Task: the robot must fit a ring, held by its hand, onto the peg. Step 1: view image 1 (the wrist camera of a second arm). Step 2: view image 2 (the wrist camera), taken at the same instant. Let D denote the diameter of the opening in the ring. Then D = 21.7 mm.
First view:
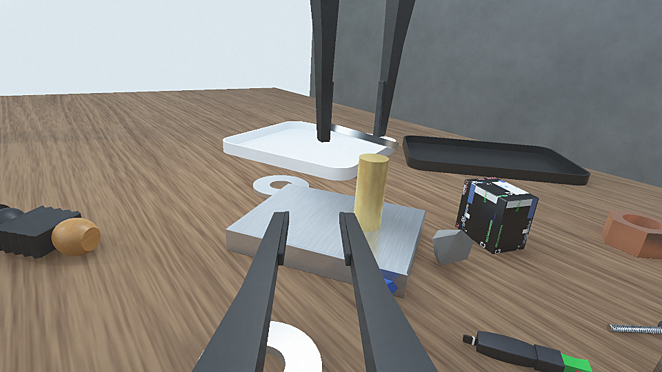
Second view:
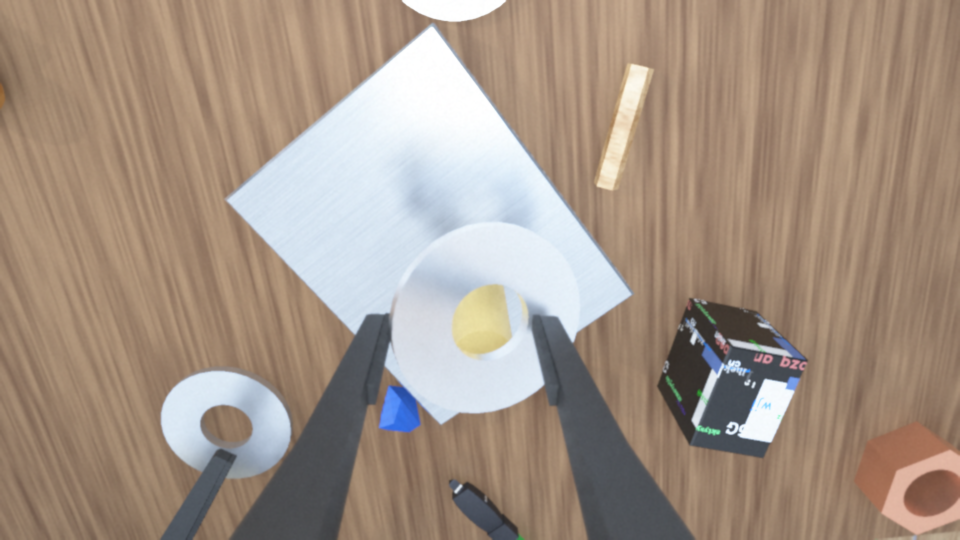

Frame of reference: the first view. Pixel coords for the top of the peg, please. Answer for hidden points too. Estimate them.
[374, 157]
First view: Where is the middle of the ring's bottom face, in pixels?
[358, 138]
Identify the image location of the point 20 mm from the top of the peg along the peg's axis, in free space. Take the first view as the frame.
[377, 127]
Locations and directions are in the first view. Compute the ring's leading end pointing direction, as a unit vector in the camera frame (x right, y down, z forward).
[-0.28, 0.95, 0.15]
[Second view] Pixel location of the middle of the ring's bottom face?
[485, 317]
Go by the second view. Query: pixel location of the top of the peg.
[483, 360]
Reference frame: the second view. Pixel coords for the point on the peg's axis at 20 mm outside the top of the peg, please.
[485, 397]
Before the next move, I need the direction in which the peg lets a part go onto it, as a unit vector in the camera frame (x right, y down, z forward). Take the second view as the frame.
[-0.03, -0.36, 0.93]
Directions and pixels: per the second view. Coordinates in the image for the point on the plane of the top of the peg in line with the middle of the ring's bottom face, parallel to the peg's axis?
[483, 305]
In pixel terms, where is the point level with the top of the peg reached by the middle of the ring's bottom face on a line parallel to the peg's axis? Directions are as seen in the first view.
[357, 150]
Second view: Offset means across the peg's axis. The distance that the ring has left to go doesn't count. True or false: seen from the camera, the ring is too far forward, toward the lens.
True
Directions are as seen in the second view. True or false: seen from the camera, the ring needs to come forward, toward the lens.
False
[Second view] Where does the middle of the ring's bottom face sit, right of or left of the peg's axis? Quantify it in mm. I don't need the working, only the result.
Right, 1 mm
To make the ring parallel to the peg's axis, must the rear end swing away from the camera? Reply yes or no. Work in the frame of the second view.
Yes
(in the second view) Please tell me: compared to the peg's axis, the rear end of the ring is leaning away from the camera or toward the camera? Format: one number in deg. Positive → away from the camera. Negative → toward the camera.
-2
